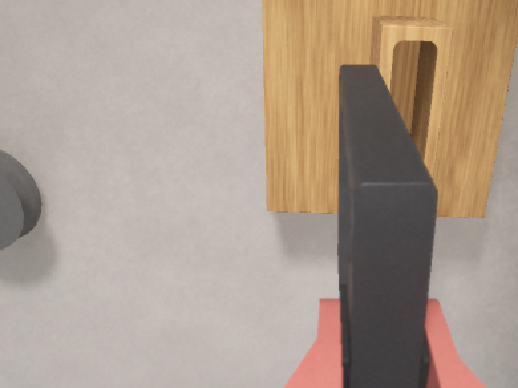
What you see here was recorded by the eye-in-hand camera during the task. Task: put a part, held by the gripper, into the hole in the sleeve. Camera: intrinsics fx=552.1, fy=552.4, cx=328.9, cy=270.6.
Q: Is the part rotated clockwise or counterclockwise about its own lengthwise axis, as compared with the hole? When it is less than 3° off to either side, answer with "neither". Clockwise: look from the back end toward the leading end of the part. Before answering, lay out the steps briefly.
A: Across its leading end, its midline runs from (338, 169) to (373, 169)
Matched to the hole, that would run from (338, 169) to (373, 170)
So it's rolled about 2° counterclockwise
Answer: neither
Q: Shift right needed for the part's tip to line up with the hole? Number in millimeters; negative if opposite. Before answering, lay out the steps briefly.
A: Leading end at (356, 169), hole at (406, 142)
Gap along the axis ≈ 20.6 mm
Pushed straight in, it lands at (353, 148)
Its miss has a component of 52.6 px left
Scale that way ≈ 3.23 px/mm
Offset = 52.6 / 3.23 = 16.3 mm
Answer: 16.3
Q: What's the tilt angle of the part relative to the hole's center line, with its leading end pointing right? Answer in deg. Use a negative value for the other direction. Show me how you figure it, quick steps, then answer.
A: Leading end at (356, 169)
50 mm back along its center line: (367, 249)
If it were straight, that would be at (367, 249)
The difference has a component of 0.0 px right
At about 4.94 px/mm, that's 0.0 / 4.94 = 0.0 mm
Its back end leans asin(0.0 / 50) = 0° that way
Answer: 0
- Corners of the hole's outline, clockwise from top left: (394, 39), (438, 41), (416, 228), (378, 227)
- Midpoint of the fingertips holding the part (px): (375, 313)
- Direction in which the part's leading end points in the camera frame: [0.00, -0.49, 0.87]
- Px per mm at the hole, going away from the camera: 3.1
